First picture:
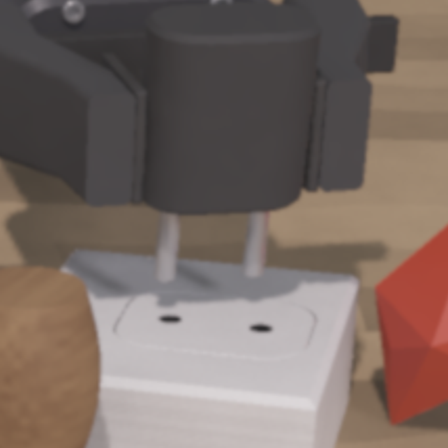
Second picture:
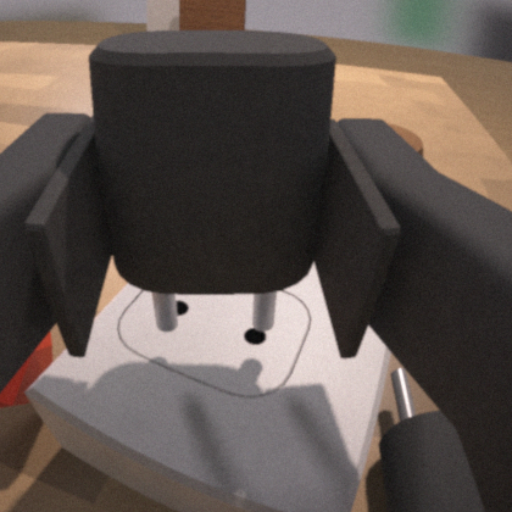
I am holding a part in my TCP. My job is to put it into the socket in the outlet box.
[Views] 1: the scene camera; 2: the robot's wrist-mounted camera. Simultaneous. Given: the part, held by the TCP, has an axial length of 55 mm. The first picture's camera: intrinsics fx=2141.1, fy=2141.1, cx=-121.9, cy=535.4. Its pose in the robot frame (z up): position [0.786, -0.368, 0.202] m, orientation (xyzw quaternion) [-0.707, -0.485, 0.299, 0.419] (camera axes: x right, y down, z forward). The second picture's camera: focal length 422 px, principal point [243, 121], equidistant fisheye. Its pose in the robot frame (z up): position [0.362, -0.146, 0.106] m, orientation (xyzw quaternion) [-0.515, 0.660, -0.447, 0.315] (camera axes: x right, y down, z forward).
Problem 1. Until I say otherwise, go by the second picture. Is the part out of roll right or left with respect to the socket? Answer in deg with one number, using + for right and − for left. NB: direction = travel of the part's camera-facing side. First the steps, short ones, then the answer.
Across its lower end, its midline runs from [157, 325] to [273, 324]
Matched to the socket, that would run from [164, 308] to [270, 343]
So it's rolled about 26° right
=> 26
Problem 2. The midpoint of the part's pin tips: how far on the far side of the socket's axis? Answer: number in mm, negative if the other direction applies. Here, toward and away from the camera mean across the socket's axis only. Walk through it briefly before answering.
The second picture: lower end at [215, 326], socket at [215, 322]
The first picture: lower end at [208, 276], socket at [215, 323]
Let g be the gap along the axis, d the offset away from the second picture's camera, and s the offset to the right in the second picture
s ≈ 0.0 mm
In the second picture it looks -0.8 mm out along the axis: 0.63 g + 0.78 d = -0.8
In the first picture it looks 9.7 mm out along the axis: 0.93 g - 0.36 d - 0.11 s = 9.7
Solving: g = 7.6 mm, d = -7.2 mm
=> -7.2
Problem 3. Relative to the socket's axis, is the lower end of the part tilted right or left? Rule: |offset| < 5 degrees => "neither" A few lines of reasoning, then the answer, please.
Lower end at [215, 326]
50 mm back along its center line: [212, 76]
If it were straight, that would be at [218, 82]
The difference has a component of 6.6 px left
At about 7.23 px/mm, that's 6.6 / 7.23 = 0.9 mm
Its back end leans asin(0.9 / 50) = 1° that way, so its lower end points right
=> neither
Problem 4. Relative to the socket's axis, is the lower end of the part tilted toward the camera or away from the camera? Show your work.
If it were straight, the part would be seen about 38° from end-on
It's seen about 42° from end-on
Its back end leans 42 - 38 = 4° away from the camera, so its lower end points toward the camera
=> toward
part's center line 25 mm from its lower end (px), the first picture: [219, 164]
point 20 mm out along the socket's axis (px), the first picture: [221, 232]
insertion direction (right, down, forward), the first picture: [0.02, 0.88, 0.47]
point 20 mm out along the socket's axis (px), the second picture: [215, 258]
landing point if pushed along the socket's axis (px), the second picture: [215, 347]
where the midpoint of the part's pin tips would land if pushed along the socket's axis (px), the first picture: [206, 310]
